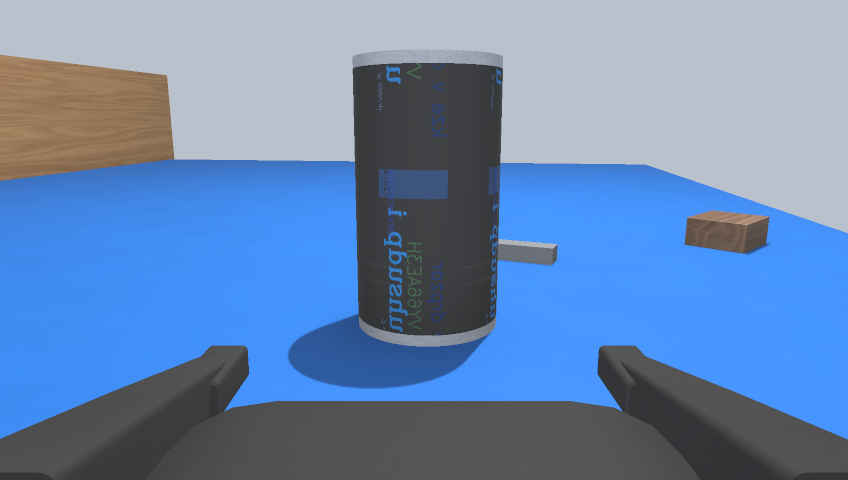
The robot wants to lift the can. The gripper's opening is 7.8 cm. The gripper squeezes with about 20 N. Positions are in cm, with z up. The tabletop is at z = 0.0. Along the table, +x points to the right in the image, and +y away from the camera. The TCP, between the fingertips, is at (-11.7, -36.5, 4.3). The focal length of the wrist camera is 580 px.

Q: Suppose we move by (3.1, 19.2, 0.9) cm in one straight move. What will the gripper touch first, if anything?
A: The can

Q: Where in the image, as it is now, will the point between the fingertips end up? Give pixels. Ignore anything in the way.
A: (480, 199)

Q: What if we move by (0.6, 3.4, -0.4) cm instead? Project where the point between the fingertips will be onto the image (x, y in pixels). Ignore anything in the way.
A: (443, 323)

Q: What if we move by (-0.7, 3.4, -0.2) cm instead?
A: (399, 317)
